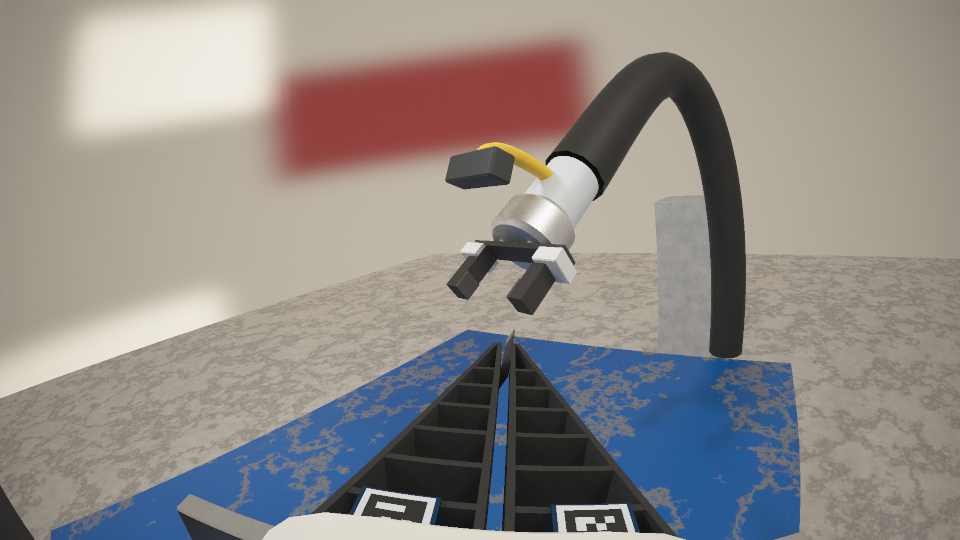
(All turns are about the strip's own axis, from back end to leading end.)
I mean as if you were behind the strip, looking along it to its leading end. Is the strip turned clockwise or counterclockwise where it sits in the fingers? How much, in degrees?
29° clockwise
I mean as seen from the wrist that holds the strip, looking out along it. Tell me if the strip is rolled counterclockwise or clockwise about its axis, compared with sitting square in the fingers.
clockwise
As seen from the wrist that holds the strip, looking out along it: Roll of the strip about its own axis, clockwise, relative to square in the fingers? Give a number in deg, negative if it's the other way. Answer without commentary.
29
